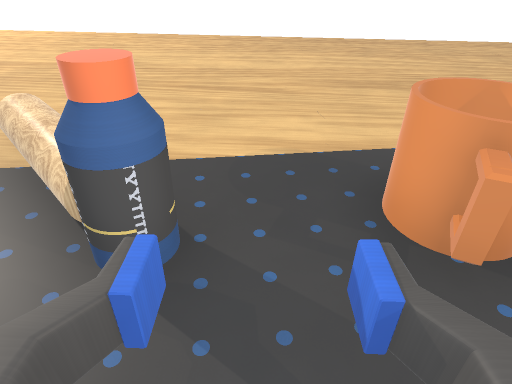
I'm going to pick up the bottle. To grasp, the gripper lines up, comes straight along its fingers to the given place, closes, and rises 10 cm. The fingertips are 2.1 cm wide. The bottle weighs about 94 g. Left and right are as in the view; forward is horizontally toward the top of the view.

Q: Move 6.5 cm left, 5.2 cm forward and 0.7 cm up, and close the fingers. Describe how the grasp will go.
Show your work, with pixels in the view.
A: Open fingertips: [45, 167] and [187, 170]
Their height above the table: 5.0 cm
Way in: clear.
The fingers overlap it by 1.8 cm from their tips.
Width at the pads: 4.3 cm
Once gripped, the pads press on it about 15° from head-on.
Weight: about 94 g
Center of mass: [122, 177]
The pads can hold that.
Answer: It's held firmly, and lifts cleanly.
